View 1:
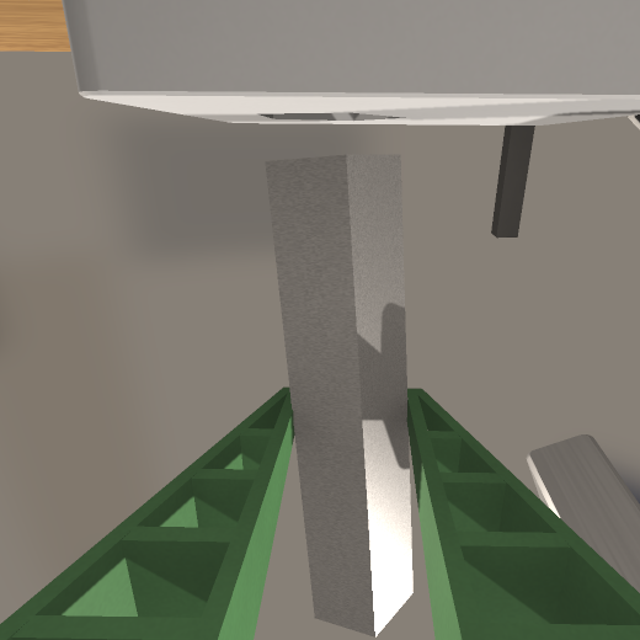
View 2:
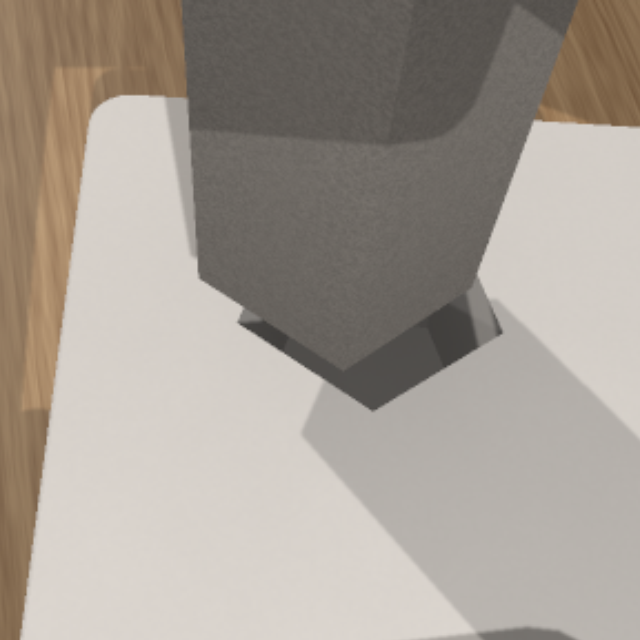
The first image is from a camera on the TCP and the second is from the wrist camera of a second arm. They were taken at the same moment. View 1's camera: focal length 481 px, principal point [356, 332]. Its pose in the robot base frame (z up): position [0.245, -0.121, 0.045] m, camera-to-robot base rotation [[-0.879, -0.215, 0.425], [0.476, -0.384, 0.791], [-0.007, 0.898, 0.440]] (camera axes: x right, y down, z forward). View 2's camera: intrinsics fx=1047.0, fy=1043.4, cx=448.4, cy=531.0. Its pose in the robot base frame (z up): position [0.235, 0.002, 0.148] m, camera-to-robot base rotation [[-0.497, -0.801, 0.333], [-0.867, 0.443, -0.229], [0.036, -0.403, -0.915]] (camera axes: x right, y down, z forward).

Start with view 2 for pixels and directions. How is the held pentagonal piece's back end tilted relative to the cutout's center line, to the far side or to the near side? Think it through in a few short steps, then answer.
If it were straight, the held pentagonal piece would be seen about 39° from end-on
It's seen about 35° from end-on
Its back end leans 39 - 35 = 4° to the near side, so its tip points to the far side
=> Near side
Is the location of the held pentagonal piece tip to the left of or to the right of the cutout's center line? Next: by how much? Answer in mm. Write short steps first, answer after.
Tip at [336, 245], cutout at [371, 292]
Gap along the axis ≈ 8.1 mm
Pushed straight in, it lands at [335, 291]
Its miss has a component of 36.9 px left
Scale that way ≈ 8.8 px/mm
Offset = 36.9 / 8.8 = 4.2 mm
=> Left, 4.2 mm
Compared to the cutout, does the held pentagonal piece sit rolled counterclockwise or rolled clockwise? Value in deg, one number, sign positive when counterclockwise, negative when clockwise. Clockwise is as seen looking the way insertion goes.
3
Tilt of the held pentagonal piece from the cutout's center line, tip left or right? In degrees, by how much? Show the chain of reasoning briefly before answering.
Tip at [336, 245]
20 mm back along its center line: [356, 113]
If it were straight, that would be at [342, 100]
The difference has a component of 14.9 px right
At about 11.26 px/mm, that's 14.9 / 11.26 = 1.3 mm
Its back end leans asin(1.3 / 20) = 4° that way, so its tip points left
=> Left, 4 degrees
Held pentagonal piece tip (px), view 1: [330, 159]
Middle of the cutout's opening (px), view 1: [328, 117]
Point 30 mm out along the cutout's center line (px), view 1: [330, 263]
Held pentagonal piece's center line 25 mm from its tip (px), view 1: [338, 273]
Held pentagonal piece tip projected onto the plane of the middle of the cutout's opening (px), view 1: [330, 118]
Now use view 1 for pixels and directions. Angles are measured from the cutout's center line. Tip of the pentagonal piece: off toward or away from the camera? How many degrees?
Away, 4°
